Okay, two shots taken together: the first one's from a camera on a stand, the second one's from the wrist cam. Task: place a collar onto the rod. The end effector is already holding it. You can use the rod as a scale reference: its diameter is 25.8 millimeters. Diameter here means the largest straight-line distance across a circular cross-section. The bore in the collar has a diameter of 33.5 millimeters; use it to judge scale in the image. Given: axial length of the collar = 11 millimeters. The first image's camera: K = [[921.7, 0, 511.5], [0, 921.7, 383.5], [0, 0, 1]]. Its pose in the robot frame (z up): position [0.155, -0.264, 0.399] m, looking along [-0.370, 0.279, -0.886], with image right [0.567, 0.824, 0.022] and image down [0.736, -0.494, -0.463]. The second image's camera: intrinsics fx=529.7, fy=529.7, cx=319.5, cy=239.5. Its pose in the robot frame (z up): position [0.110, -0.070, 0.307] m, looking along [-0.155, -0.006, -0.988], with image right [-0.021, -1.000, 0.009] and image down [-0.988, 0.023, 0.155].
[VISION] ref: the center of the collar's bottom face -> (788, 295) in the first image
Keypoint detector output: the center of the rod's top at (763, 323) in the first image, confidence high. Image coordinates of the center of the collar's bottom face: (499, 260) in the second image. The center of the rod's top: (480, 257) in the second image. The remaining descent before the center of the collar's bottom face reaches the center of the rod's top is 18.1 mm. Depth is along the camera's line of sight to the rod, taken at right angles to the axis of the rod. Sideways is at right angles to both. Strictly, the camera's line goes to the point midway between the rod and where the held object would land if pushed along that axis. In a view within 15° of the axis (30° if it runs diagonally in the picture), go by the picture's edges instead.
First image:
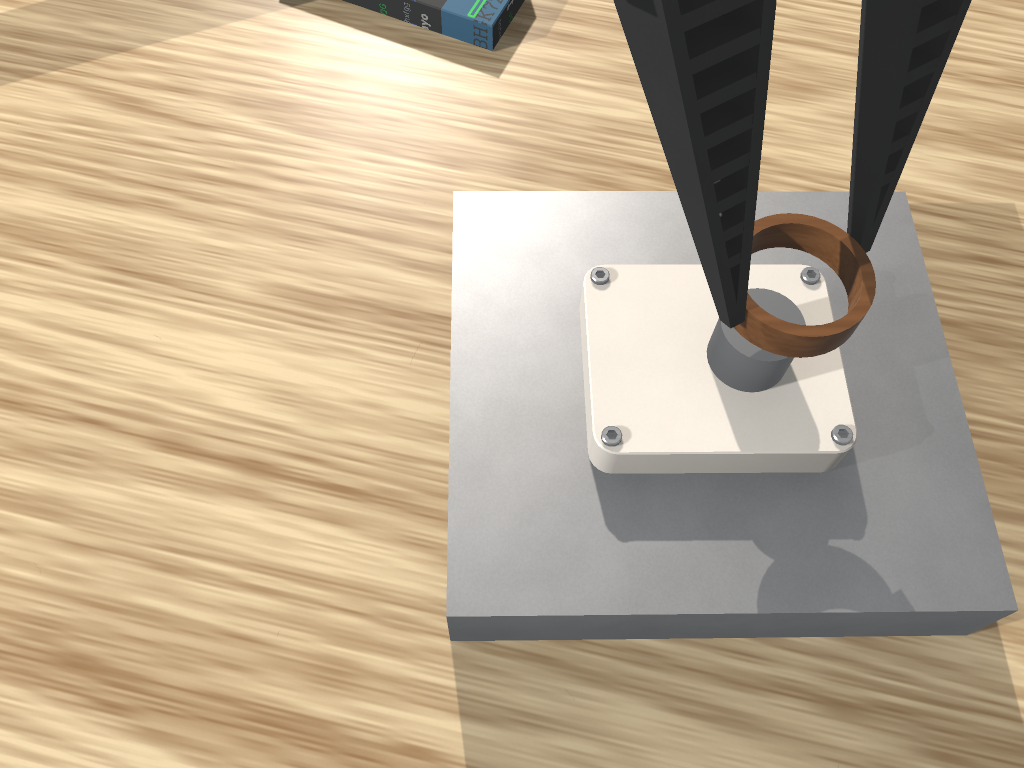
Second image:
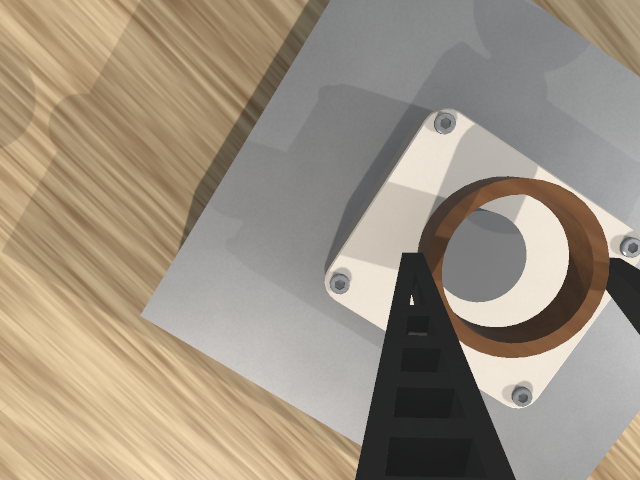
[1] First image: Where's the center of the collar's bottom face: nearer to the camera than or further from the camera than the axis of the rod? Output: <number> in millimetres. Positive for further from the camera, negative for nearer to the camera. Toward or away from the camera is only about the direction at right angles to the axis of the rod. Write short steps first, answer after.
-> The first image: leading end at (788, 295), rod at (763, 323)
The second image: leading end at (499, 260), rod at (480, 257)
Let g be the gap along the axis, d the offset away from the first image's camera, and s the offset to the right in the first image
s ≈ 2.8 mm
In the first image it looks 10.1 mm out along the axis: 0.57 g + 0.82 d - 0.01 s = 10.1
In the second image it looks 4.3 mm out along the axis: 0.35 g - 0.5 d - 0.79 s = 4.3
Solving: g = 18.2 mm, d = -0.3 mm
Answer: -0.3
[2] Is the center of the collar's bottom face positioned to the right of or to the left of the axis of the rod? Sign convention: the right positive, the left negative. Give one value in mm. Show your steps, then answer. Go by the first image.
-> Leading end at (788, 295), rod at (763, 323)
Gap along the axis ≈ 18.1 mm
Pushed straight on, it lands at (771, 328)
Its miss has a component of 9.4 px to the right
Scale that way ≈ 3.4 px/mm
Offset = 9.4 / 3.4 = 2.8 mm
Answer: 2.8
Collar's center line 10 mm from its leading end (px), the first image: (799, 275)
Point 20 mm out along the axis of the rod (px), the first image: (782, 287)
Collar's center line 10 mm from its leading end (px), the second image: (515, 269)
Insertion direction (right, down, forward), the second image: [-0.01, -0.15, 0.99]
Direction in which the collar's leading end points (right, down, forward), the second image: [-0.01, -0.15, 0.99]
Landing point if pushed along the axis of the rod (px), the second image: (477, 247)
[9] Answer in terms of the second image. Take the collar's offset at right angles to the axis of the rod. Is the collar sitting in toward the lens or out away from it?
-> in
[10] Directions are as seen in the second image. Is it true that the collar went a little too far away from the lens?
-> No
